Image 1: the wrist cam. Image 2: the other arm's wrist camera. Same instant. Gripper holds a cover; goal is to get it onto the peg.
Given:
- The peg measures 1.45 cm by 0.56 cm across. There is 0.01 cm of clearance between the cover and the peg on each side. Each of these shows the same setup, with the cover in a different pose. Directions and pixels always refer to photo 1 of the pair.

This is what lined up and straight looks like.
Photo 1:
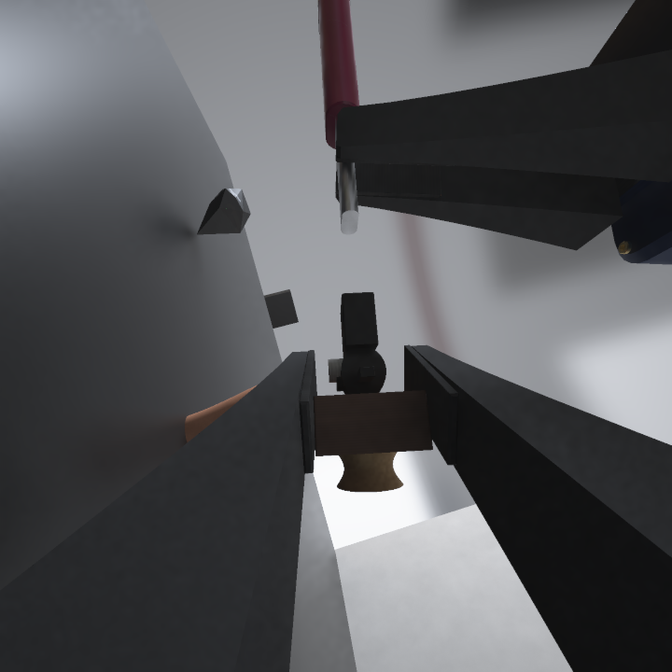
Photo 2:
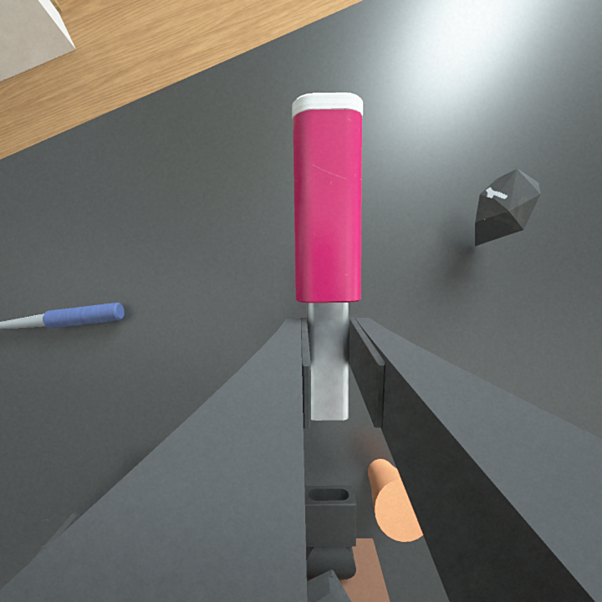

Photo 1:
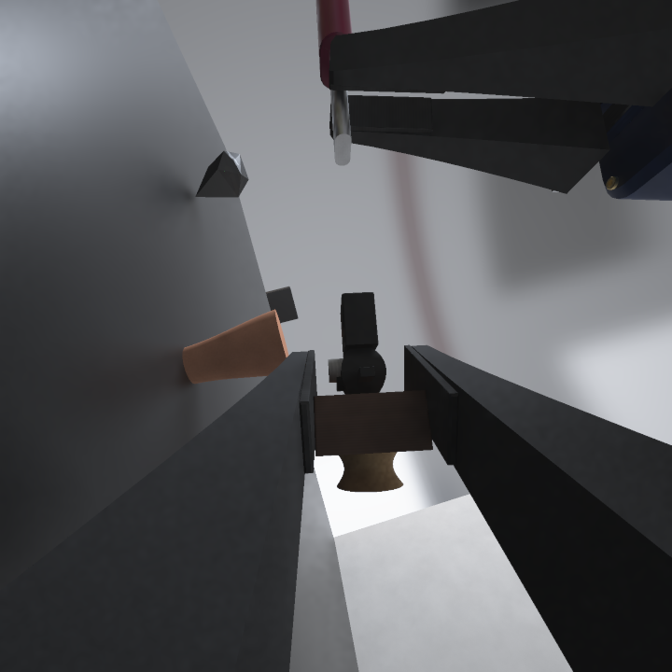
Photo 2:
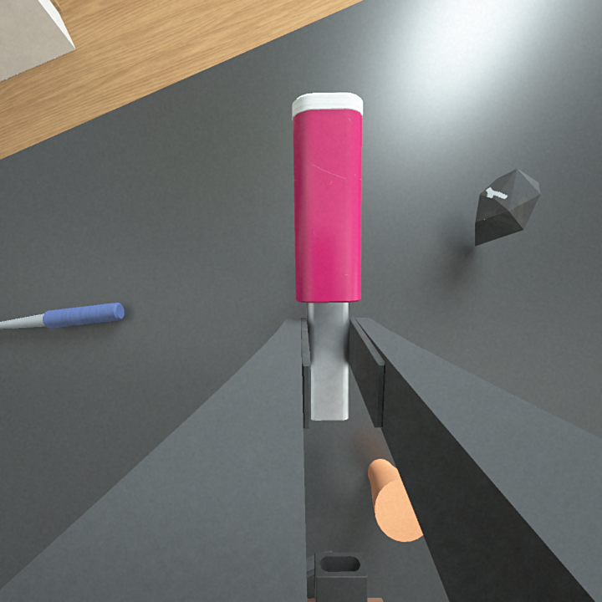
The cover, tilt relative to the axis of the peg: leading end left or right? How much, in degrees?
0 degrees

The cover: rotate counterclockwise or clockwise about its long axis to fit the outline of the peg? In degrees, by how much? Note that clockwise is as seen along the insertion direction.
0 degrees

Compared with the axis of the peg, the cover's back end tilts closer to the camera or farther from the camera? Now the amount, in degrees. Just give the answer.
0 degrees

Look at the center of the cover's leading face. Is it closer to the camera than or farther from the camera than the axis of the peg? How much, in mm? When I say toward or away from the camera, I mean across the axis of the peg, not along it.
farther, 4.1 mm
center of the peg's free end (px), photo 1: (342, 150)

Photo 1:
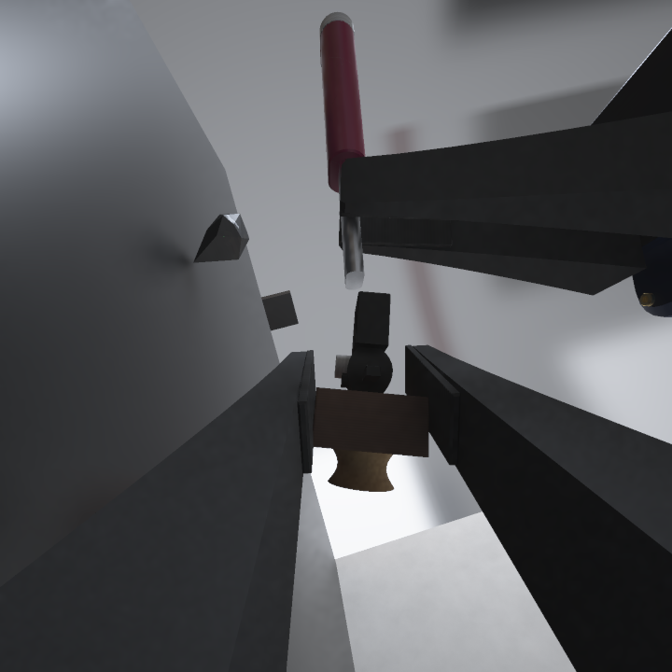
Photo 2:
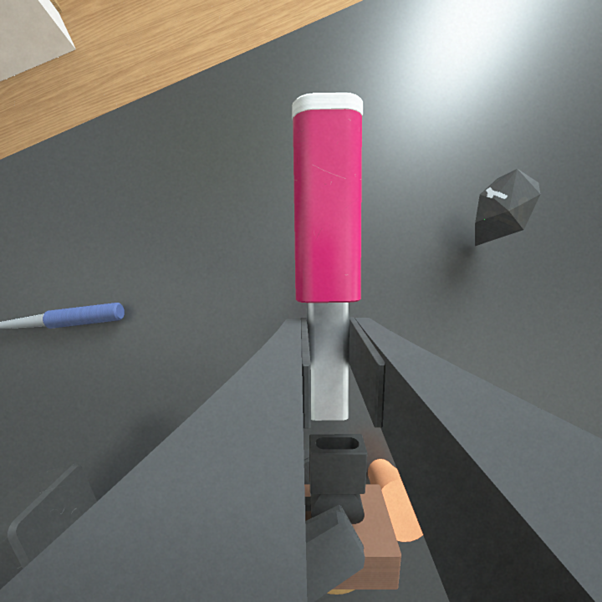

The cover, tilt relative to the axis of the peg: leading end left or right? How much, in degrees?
right, 8 degrees

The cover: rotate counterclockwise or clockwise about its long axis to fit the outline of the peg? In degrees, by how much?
0 degrees

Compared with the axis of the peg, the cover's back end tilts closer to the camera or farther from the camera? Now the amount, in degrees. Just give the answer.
closer, 1 degree

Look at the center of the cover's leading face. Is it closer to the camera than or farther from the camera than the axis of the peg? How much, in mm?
farther, 3.1 mm
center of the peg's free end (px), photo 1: (354, 281)

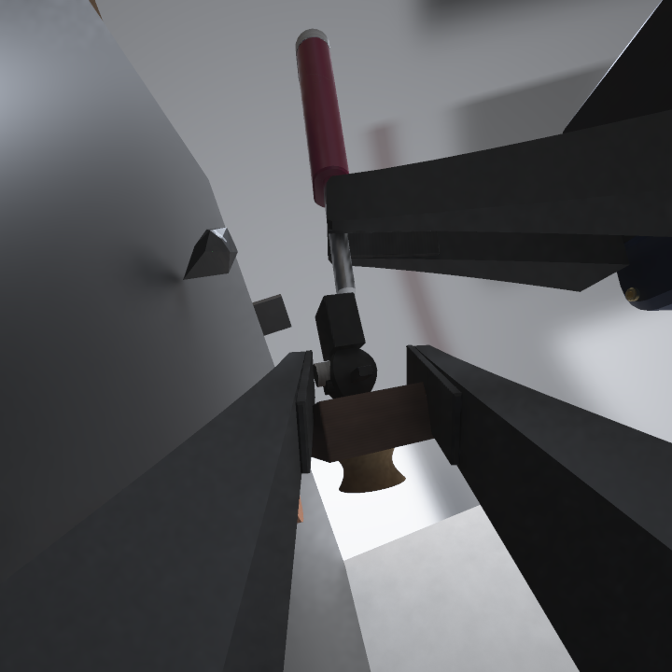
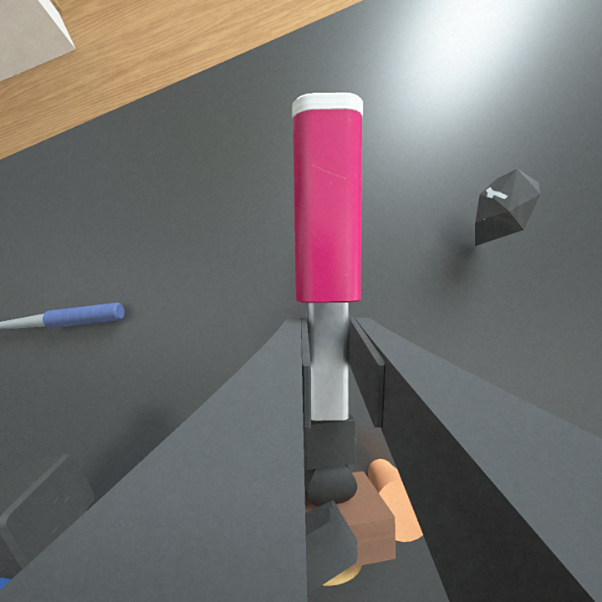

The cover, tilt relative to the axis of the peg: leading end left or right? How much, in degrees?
left, 5 degrees

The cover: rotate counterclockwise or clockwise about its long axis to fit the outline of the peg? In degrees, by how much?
counterclockwise, 11 degrees

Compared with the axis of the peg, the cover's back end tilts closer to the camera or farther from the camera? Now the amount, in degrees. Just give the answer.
farther, 1 degree

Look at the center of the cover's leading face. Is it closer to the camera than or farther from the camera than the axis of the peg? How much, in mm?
closer, 0.4 mm
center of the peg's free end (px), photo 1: (346, 296)
